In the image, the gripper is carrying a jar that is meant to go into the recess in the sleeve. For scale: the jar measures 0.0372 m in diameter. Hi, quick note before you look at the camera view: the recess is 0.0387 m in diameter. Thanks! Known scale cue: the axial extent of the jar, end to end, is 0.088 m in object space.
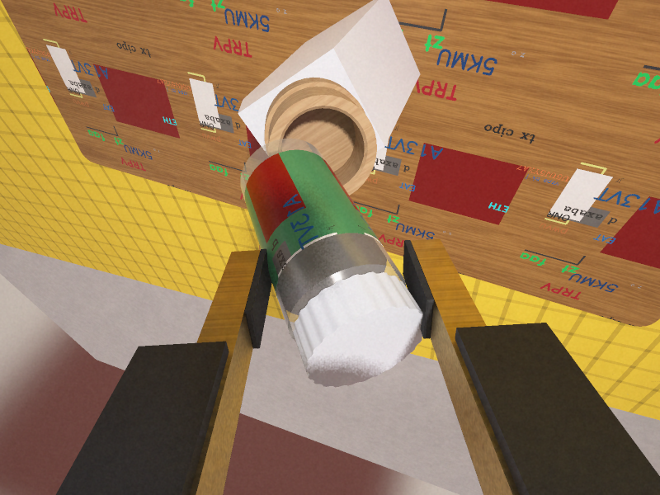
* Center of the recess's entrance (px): x=323, y=152
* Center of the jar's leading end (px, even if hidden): x=283, y=176
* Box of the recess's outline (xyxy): [281, 109, 364, 192]
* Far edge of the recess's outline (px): x=331, y=191
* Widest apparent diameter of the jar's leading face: 78 px
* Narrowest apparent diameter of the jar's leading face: 65 px
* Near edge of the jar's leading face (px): x=275, y=142
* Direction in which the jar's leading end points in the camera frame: [-0.34, -0.65, 0.67]
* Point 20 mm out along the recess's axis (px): x=329, y=167
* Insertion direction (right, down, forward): [-0.13, -0.51, 0.85]
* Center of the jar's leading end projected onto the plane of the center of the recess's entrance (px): x=282, y=165
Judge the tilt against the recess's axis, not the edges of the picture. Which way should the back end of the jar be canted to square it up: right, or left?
It should be canted left.
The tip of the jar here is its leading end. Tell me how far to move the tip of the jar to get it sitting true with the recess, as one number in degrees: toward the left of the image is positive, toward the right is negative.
-10°
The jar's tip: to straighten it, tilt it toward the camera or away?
Away, by 15°.
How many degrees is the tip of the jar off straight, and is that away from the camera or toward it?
15°, toward the camera
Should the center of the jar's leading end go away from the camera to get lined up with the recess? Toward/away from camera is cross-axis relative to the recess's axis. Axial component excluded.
No
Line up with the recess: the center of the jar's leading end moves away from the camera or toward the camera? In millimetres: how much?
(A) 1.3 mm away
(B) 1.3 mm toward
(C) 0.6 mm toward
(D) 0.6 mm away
B
